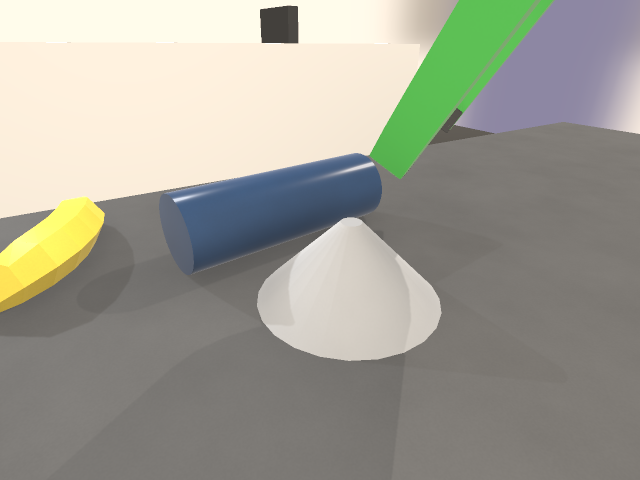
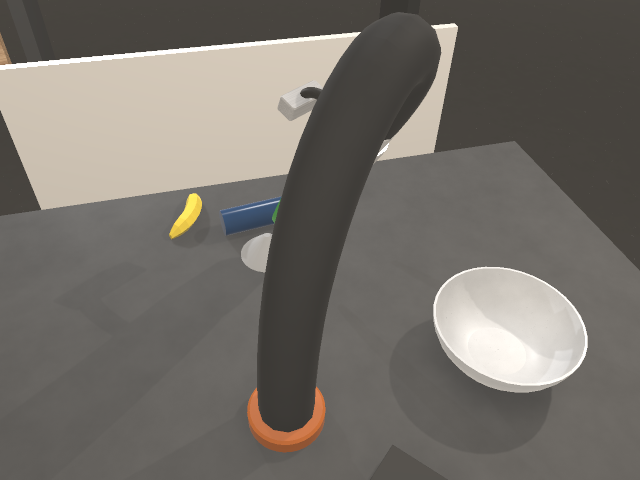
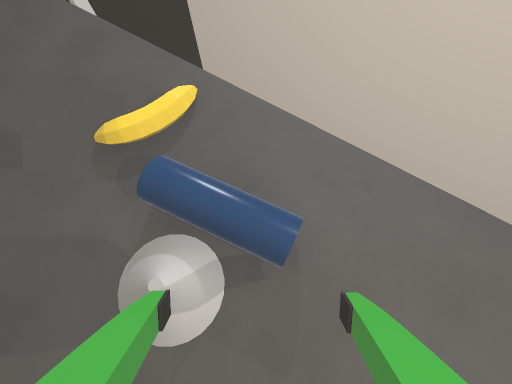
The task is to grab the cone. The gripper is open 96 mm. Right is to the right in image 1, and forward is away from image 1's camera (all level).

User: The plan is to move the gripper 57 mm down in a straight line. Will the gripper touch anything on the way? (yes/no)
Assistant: yes
